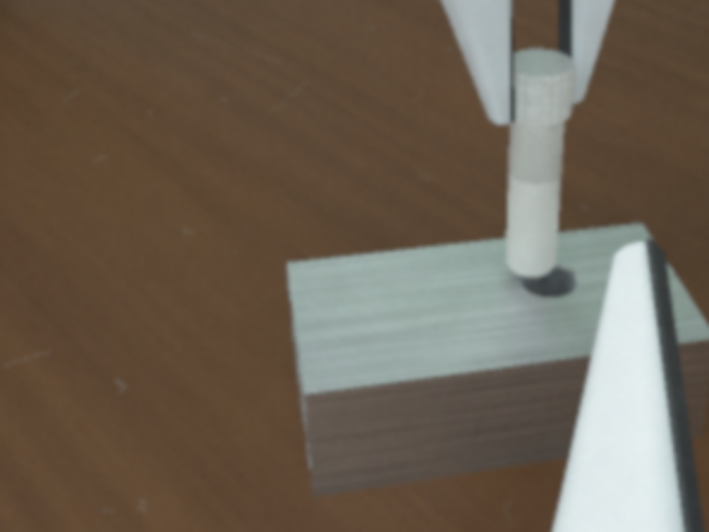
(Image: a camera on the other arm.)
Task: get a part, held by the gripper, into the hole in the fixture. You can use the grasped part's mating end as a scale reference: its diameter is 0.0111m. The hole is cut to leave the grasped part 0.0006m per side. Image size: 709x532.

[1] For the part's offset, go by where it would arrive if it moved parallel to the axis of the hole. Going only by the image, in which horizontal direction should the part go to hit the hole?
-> Rightward
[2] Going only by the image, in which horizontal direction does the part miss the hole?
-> Leftward
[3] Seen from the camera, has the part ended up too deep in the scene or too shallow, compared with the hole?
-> Too deep
